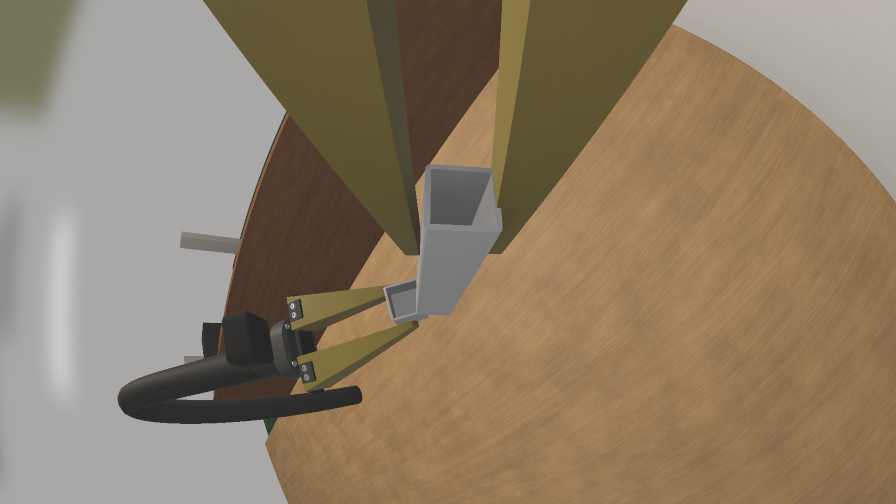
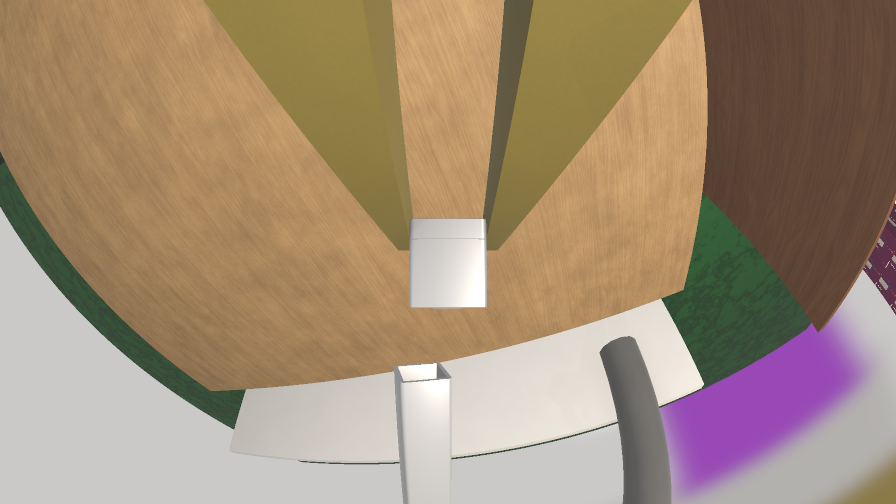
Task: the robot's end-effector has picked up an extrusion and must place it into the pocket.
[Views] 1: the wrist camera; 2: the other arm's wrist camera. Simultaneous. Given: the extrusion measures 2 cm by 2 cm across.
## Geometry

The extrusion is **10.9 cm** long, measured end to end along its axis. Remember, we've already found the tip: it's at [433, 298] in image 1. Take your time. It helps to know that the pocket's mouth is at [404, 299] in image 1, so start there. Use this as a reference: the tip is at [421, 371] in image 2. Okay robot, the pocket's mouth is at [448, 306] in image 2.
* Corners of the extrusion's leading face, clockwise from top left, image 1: [416, 280], [450, 281], [451, 315], [415, 314]
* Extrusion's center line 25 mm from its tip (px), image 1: [437, 285]
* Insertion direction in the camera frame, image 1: [-0.01, 0.35, 0.94]
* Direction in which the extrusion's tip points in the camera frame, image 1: [-0.11, 0.37, 0.92]
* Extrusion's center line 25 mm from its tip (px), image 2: [422, 424]
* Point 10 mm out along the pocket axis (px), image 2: [448, 335]
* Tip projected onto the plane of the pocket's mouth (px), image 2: [421, 303]
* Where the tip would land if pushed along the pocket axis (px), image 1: [435, 306]

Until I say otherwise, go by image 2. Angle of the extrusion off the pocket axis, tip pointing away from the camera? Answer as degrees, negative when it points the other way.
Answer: -6.3

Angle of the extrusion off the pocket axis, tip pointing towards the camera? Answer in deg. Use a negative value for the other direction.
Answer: 6.3

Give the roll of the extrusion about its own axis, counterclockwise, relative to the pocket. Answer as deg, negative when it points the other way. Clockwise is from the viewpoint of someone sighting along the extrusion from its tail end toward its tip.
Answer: -16.3

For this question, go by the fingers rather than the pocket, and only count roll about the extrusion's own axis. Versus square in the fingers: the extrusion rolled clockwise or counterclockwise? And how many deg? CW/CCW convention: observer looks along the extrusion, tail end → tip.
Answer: 0.1° counterclockwise

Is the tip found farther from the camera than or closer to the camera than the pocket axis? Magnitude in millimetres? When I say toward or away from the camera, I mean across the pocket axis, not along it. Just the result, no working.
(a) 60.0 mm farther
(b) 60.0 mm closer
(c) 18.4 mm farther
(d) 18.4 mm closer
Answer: c

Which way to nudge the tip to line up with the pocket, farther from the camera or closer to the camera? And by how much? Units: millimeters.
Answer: 18.4 mm closer

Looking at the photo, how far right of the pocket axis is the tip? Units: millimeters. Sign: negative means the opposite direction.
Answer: -9.8

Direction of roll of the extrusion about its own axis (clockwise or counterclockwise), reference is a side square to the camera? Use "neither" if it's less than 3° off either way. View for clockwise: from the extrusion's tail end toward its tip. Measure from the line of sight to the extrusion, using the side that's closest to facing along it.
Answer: Clockwise
